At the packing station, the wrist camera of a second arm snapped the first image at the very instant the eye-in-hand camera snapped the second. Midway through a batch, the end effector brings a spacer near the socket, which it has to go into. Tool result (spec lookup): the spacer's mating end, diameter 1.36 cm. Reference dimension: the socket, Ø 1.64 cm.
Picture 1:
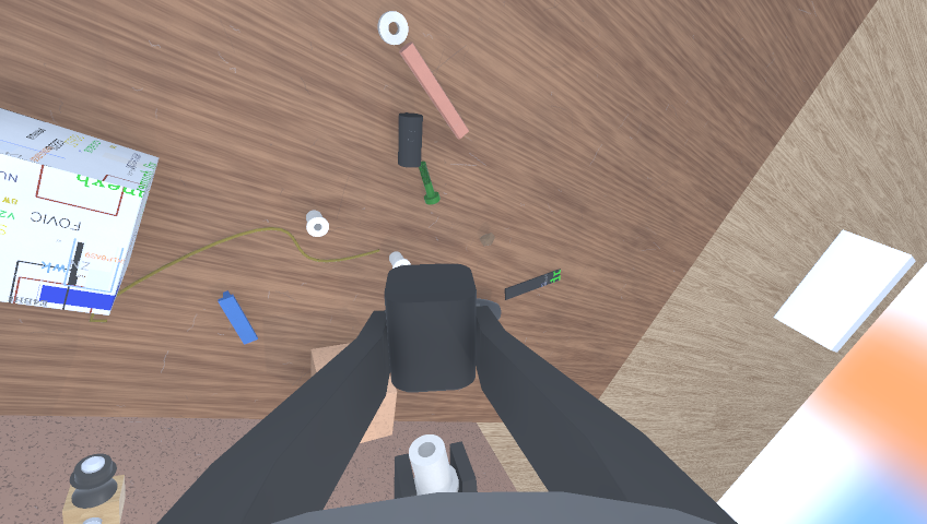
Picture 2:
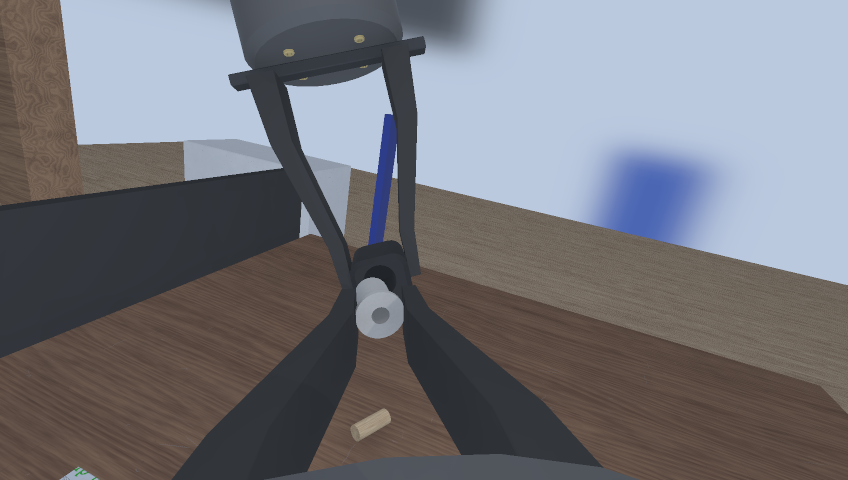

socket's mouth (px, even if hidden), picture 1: [431, 374]
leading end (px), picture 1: [426, 449]
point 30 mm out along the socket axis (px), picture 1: [434, 438]
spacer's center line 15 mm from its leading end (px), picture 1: [433, 475]
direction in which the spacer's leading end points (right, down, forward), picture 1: [-0.14, -0.87, -0.47]
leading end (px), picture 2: [371, 292]
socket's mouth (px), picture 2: [380, 281]
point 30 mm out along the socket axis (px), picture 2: [381, 302]
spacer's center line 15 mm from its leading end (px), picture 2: [377, 307]
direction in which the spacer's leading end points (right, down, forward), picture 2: [-0.28, -0.26, 0.92]
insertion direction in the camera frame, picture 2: [-0.13, -0.20, 0.97]
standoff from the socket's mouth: 30 mm
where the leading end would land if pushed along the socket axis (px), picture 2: [371, 272]
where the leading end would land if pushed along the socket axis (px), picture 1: [423, 384]
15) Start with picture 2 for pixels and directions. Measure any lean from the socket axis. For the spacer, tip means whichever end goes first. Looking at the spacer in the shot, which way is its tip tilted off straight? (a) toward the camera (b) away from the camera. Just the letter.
a
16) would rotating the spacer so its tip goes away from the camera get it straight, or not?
yes
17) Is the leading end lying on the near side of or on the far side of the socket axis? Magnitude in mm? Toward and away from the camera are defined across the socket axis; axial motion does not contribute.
near side, 4 mm
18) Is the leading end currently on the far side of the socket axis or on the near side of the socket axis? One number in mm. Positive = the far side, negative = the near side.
-4
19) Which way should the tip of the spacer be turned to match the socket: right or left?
Right
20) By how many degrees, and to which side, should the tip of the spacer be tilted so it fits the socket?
9° to the right
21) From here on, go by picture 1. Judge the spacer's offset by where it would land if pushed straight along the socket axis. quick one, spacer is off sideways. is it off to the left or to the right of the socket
to the left
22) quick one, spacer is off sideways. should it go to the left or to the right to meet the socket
to the right
